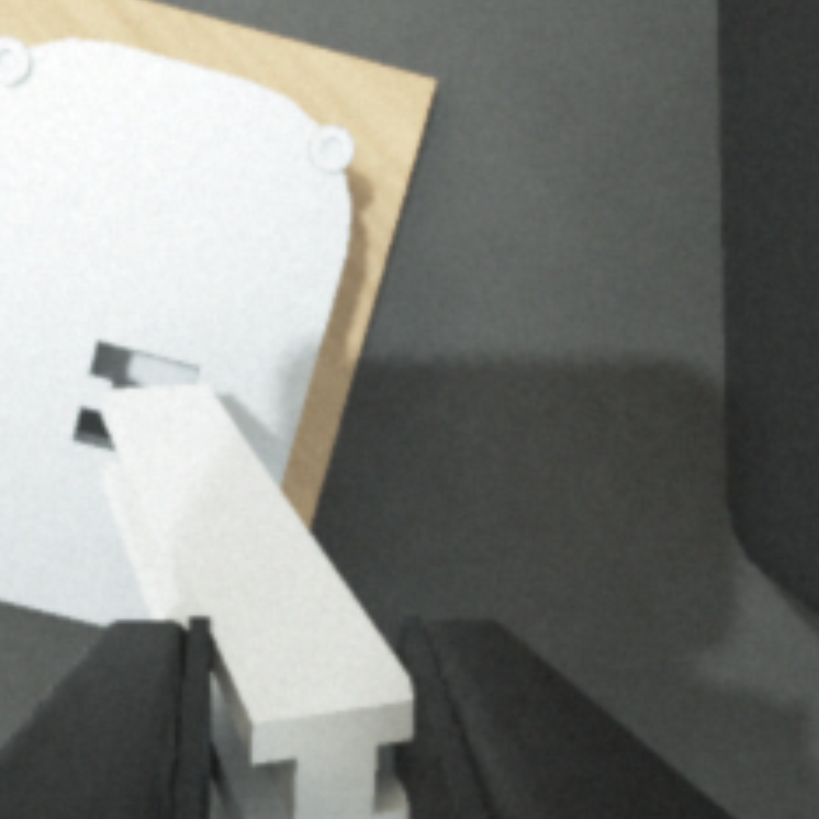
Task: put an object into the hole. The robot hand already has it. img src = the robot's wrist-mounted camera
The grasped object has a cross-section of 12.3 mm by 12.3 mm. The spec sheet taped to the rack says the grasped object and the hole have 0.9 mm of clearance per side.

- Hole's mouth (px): (135, 403)
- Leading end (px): (154, 435)
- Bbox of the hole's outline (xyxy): [73, 341, 197, 465]
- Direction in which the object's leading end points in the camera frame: [-0.26, -0.27, 0.93]
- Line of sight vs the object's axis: 25 deg
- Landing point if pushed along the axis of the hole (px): (160, 410)
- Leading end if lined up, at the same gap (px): (127, 428)

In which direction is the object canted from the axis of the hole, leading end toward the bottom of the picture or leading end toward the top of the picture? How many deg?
10 deg up

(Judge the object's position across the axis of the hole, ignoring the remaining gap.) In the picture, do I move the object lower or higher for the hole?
Move it higher in the picture.

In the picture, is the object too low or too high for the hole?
It's too low in the picture.

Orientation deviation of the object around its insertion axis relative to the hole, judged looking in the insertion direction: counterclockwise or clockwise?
counterclockwise

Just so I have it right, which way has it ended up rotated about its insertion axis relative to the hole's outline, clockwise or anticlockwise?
Anticlockwise

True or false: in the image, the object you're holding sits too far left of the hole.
False

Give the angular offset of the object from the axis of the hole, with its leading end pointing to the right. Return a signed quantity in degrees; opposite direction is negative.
-14
